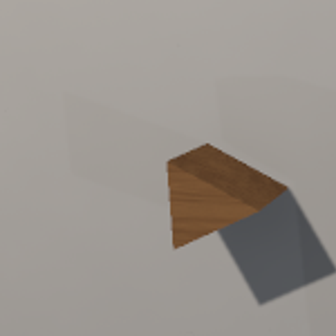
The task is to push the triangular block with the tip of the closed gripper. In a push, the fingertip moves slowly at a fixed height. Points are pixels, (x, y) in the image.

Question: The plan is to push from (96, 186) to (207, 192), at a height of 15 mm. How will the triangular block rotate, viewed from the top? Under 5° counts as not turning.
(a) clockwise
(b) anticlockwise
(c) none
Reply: c
